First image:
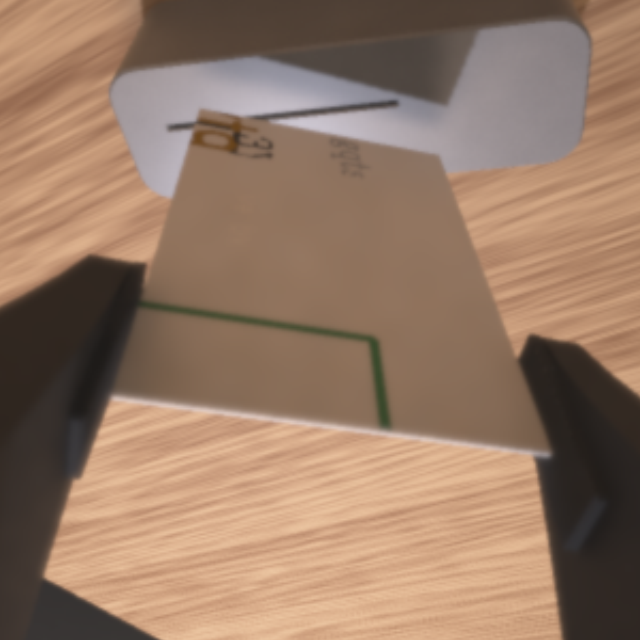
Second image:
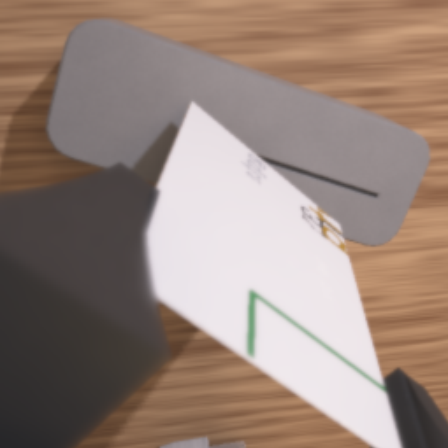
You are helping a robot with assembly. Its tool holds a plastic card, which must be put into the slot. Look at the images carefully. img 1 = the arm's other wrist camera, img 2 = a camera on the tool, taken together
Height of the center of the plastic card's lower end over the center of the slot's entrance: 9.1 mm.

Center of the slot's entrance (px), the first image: x=280, y=115
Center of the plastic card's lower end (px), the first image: x=322, y=133
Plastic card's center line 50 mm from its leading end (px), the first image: x=330, y=260
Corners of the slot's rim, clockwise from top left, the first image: x=171, y=125, x=392, y=101, x=393, y=105, x=173, y=129
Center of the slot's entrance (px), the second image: x=295, y=170
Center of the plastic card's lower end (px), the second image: x=268, y=167
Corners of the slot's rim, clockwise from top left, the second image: x=211, y=141, x=375, y=193, x=373, y=197, x=210, y=145
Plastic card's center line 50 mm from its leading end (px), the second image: x=272, y=256
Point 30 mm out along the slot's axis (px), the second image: x=320, y=200
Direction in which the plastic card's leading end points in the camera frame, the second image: [-0.01, -0.46, 0.89]
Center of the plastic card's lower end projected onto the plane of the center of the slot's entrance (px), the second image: x=263, y=159
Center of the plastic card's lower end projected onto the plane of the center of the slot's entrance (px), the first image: x=323, y=111
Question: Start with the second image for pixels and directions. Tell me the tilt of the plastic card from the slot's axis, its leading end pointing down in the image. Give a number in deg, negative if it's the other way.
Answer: -6
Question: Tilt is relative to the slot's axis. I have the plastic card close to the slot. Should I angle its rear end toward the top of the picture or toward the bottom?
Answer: Top
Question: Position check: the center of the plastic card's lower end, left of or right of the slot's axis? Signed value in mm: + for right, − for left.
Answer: -9.5
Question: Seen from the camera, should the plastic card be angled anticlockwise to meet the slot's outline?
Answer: Yes
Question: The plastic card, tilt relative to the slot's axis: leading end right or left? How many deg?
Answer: Right, 8 deg
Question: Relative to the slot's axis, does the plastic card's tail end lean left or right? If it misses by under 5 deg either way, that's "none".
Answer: Left
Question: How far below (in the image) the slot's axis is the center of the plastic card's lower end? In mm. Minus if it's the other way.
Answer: -3.6
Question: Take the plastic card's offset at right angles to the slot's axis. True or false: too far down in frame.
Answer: False
